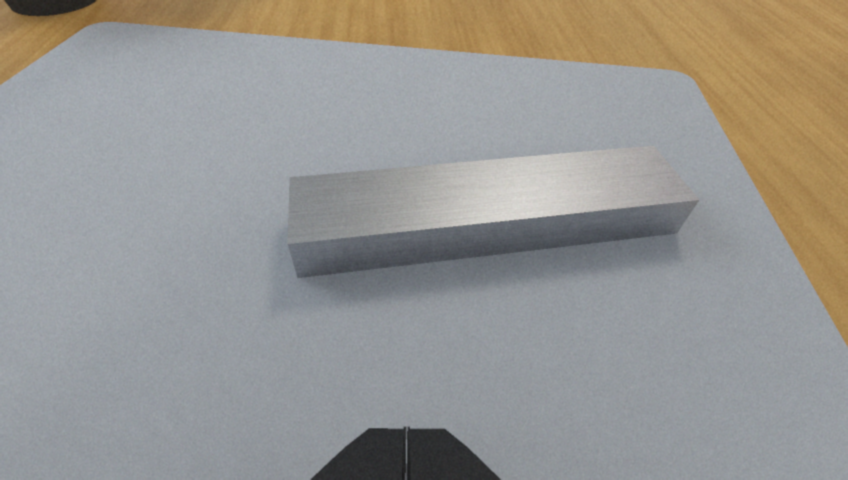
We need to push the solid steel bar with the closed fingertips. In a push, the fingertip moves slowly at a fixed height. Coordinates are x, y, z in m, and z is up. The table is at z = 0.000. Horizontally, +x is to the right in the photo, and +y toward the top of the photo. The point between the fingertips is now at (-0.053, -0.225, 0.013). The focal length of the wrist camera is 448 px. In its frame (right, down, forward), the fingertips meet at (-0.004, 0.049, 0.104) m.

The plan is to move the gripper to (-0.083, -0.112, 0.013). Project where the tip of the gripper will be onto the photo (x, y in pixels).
(336, 150)

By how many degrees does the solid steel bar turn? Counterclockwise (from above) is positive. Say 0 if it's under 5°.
-35

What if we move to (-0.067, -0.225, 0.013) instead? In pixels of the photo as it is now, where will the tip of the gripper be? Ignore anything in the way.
(342, 452)
